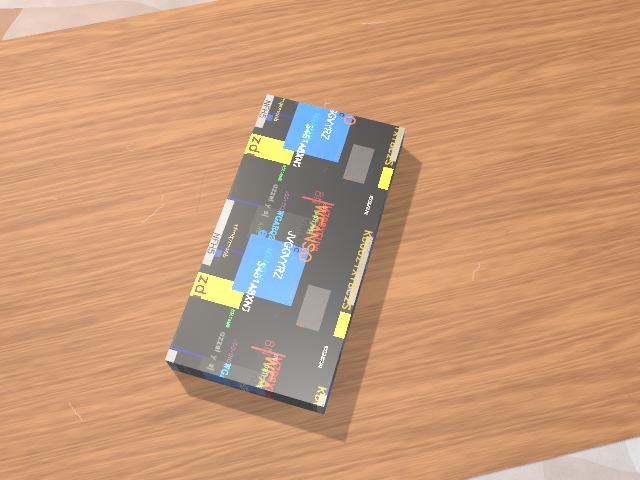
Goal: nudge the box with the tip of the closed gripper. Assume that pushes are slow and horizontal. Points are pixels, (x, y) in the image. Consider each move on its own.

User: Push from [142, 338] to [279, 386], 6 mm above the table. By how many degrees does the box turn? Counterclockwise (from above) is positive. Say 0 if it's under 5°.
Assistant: 31

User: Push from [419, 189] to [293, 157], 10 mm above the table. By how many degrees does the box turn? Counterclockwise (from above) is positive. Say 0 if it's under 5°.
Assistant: 33

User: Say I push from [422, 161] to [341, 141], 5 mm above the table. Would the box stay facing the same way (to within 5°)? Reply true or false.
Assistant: false

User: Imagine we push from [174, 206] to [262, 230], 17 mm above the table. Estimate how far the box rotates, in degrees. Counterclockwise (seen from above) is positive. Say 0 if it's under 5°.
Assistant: 0

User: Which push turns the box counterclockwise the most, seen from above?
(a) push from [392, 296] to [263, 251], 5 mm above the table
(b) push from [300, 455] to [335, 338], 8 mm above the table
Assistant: (b)

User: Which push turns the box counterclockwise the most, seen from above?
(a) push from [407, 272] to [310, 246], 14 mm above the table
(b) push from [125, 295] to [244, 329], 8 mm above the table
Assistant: (b)

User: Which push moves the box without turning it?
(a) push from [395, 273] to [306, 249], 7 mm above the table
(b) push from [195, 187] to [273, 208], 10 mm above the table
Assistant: (a)
